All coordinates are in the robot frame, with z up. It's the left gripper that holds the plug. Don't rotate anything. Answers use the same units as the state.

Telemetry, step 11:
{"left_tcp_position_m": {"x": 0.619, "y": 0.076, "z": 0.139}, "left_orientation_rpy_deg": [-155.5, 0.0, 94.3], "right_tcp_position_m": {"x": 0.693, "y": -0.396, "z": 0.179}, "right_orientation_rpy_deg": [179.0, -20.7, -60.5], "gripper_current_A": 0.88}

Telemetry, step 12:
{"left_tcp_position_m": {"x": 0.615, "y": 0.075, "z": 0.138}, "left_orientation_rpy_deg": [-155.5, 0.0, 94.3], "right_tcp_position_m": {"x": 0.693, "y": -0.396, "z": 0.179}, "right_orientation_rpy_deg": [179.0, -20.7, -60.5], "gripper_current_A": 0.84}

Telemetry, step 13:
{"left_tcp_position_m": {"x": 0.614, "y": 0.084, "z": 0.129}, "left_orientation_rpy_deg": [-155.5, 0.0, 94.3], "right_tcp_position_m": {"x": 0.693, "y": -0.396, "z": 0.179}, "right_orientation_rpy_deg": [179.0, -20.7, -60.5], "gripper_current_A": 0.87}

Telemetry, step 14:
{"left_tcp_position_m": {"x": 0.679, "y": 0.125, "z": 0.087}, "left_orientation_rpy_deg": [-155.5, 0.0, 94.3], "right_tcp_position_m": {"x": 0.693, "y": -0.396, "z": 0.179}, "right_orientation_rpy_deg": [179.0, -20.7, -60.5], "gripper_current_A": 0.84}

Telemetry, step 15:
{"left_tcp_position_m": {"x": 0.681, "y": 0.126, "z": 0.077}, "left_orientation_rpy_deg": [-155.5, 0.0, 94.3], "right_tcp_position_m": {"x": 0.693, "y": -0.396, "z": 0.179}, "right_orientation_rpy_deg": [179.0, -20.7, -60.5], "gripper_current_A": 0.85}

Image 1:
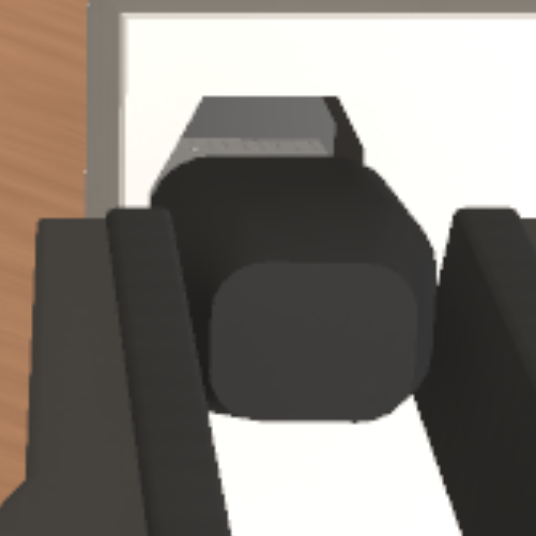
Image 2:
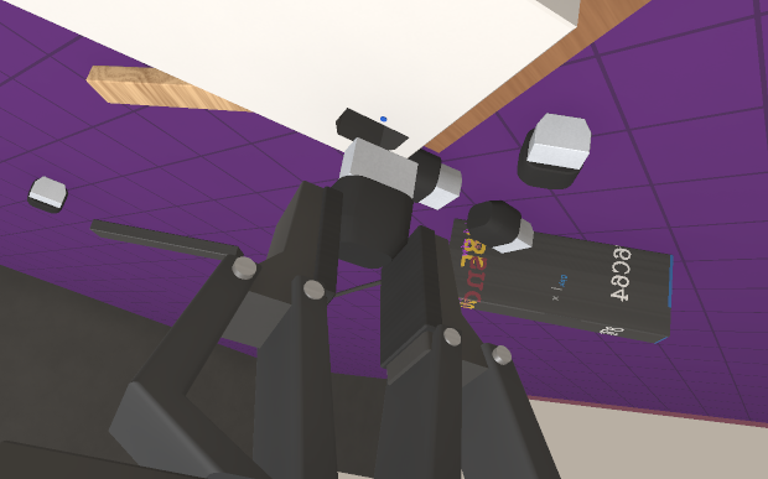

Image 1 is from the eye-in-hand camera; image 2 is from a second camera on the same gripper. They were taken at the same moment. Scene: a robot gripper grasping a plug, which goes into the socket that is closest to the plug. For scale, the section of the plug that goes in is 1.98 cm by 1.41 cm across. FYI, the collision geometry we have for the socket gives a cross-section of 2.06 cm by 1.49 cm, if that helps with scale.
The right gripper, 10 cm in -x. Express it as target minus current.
{"x": -0.100, "y": 0.000, "z": 0.000}

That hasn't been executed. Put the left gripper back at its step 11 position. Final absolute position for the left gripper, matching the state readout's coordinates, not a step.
{"x": 0.619, "y": 0.076, "z": 0.139}
